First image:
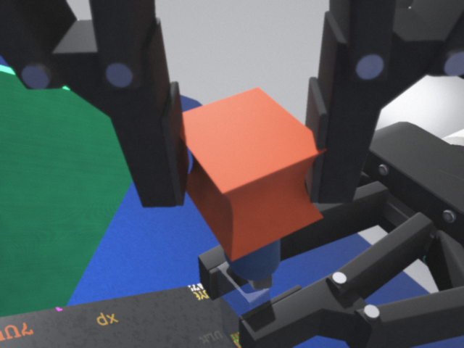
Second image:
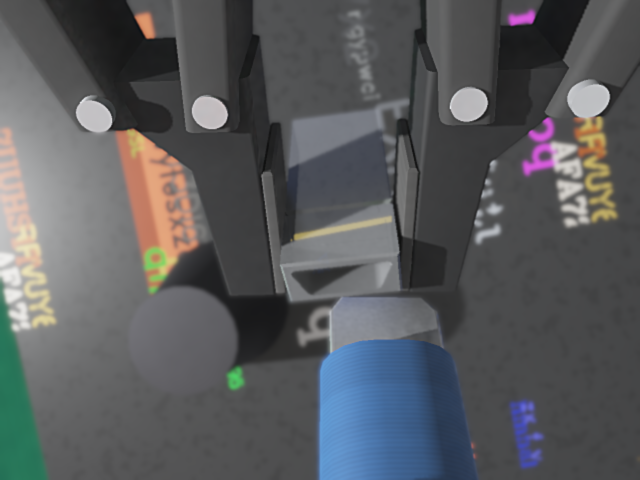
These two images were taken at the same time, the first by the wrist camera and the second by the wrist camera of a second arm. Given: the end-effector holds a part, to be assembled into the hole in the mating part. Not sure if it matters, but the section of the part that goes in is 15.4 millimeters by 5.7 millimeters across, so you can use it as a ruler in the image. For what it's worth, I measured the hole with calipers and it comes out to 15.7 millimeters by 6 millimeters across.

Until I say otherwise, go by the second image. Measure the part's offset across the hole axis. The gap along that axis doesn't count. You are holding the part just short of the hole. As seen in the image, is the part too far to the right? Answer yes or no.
Yes
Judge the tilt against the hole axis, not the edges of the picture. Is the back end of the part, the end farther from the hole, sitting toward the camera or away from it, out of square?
Away from it
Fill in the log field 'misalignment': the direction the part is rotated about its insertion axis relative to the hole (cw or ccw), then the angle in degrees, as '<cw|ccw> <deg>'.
cw 9.4
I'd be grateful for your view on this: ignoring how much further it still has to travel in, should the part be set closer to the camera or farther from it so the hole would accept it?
farther
